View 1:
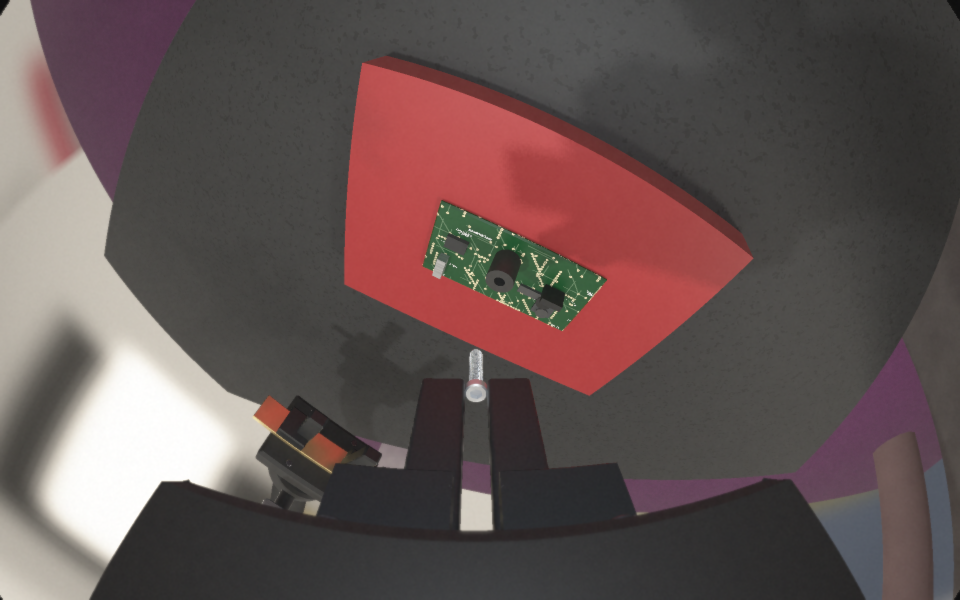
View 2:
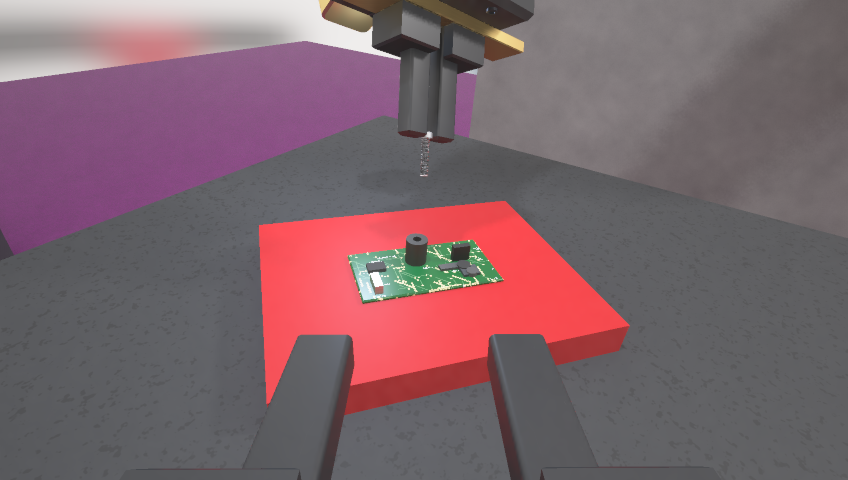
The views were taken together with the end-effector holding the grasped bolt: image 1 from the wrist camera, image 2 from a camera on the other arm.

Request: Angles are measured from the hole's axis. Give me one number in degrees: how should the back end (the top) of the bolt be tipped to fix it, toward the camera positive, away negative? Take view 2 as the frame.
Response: +29°
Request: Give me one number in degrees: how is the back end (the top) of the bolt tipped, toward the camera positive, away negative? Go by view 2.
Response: -29°
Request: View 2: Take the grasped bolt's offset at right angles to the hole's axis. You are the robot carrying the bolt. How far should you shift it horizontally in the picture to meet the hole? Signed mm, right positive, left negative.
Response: -1 mm
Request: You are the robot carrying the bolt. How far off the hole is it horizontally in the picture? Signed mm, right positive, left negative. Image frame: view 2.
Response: +1 mm
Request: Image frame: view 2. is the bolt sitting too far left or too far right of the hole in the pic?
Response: too far right
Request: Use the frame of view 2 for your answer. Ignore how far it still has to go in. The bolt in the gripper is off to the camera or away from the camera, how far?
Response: Away from the camera, 1 mm.
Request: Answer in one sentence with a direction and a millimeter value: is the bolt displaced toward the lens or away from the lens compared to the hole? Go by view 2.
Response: It is displaced 1 mm away from the lens.
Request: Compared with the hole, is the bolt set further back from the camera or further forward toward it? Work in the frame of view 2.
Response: Further back
